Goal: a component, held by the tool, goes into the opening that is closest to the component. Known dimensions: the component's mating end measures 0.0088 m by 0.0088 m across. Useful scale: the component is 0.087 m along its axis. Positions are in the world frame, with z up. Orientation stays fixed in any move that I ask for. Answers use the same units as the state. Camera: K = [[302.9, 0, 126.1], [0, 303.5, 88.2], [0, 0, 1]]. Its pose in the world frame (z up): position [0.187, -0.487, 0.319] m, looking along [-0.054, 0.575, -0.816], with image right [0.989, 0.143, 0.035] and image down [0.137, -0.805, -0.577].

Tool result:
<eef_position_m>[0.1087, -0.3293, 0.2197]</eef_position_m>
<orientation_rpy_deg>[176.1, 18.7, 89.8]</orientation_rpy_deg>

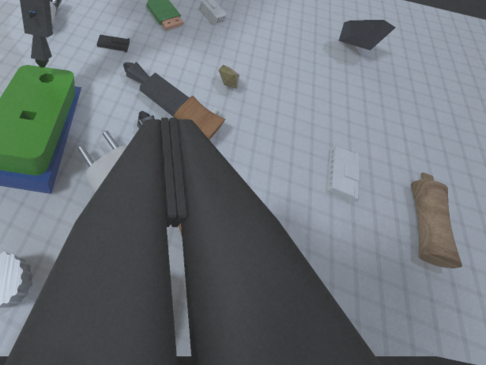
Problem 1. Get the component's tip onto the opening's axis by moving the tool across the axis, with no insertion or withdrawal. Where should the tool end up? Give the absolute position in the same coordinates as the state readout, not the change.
[0.1111, -0.3308, 0.2200]
